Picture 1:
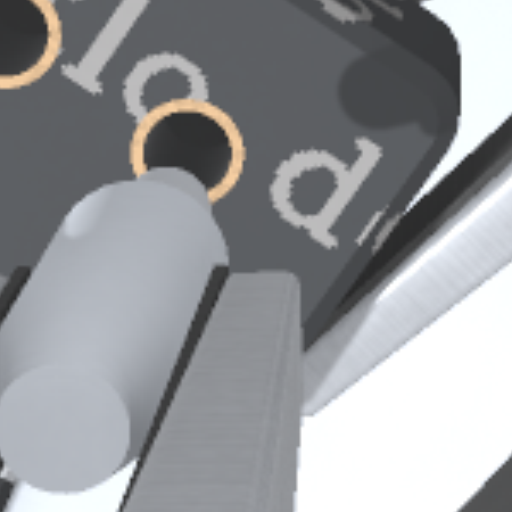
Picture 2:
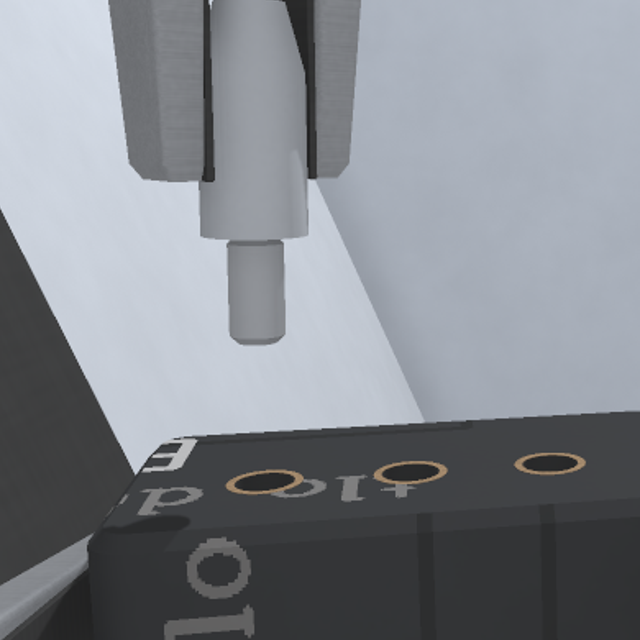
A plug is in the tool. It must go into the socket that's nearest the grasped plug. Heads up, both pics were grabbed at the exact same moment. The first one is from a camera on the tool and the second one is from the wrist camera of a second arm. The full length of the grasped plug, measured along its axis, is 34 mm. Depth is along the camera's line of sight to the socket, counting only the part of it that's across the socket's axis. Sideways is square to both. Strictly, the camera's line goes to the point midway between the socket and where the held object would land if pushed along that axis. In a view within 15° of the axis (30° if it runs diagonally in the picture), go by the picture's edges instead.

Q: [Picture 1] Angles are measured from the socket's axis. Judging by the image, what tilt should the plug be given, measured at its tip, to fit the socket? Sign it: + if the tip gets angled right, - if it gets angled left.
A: -2°
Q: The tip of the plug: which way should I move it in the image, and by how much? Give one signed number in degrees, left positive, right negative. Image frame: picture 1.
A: 2°
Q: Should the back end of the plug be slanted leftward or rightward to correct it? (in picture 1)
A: It should be slanted rightward.
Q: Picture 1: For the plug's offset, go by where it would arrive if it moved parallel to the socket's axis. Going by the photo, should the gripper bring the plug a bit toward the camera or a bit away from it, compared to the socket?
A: A bit away from the camera, 1.7 mm.
